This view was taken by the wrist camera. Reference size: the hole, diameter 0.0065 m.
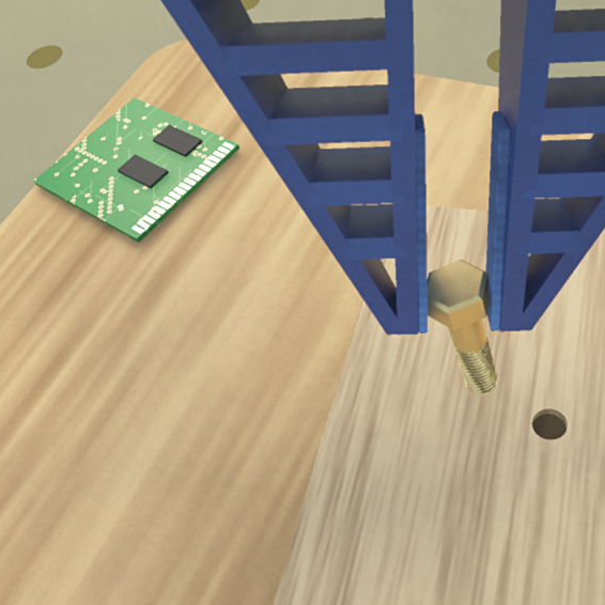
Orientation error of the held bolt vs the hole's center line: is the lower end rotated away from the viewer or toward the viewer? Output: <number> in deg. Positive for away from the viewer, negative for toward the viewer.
-1
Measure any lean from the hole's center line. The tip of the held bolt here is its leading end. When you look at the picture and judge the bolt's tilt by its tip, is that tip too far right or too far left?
The tip is too far right.
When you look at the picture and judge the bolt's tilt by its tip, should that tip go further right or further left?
The tip should go further left.
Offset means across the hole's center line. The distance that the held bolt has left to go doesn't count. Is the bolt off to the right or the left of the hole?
It's off to the left.
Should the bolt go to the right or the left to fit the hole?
It should go to the right.
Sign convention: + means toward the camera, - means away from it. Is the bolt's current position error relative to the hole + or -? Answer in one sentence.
The error is +.
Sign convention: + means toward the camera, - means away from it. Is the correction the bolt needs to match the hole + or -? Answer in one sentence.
The correction is -.
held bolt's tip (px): (481, 382)
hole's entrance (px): (549, 424)
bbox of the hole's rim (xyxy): [531, 408, 567, 439]
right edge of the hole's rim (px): (567, 426)
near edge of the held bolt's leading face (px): (480, 395)
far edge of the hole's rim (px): (550, 408)
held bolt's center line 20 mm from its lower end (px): (459, 301)
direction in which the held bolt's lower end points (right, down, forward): [0.25, 0.54, 0.80]
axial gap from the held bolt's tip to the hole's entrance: 23.9 mm
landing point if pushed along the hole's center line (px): (481, 447)
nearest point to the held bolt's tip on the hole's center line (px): (562, 355)
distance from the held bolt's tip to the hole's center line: 13.4 mm
